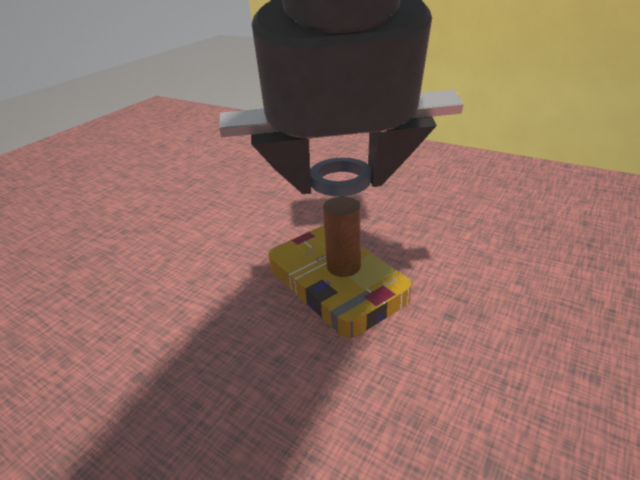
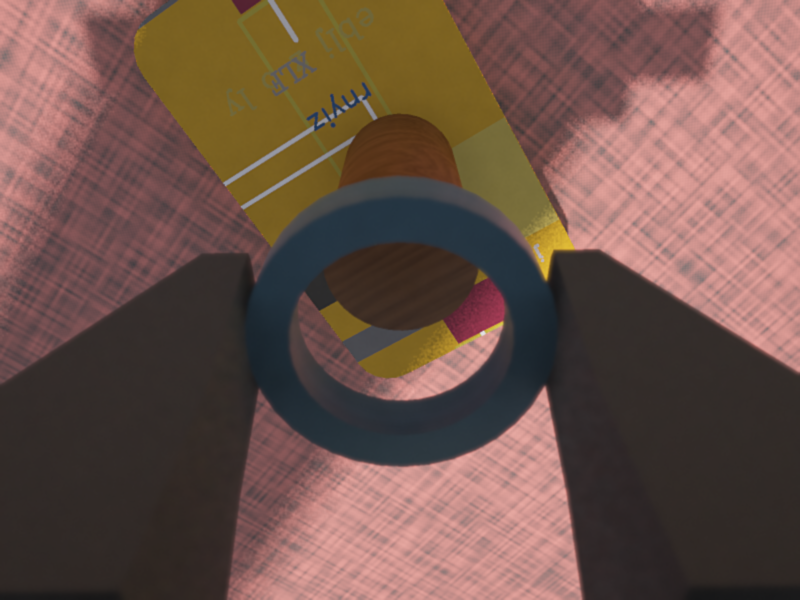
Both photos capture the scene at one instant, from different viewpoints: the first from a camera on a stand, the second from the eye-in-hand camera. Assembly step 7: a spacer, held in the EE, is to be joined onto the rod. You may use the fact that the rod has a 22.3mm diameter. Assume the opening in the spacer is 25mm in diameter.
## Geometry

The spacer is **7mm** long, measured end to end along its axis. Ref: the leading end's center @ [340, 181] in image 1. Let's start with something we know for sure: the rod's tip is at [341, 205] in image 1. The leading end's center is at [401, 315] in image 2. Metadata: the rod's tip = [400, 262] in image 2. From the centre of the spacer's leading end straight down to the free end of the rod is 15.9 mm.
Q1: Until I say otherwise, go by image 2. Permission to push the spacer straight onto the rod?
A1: Yes. It's lined up and straight, so push it straight on.
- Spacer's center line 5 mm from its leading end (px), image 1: [340, 173]
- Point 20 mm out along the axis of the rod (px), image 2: [401, 332]
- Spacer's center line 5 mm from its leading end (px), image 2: [401, 335]
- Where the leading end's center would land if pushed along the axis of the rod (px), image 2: [400, 261]
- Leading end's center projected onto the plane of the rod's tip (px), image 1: [341, 205]
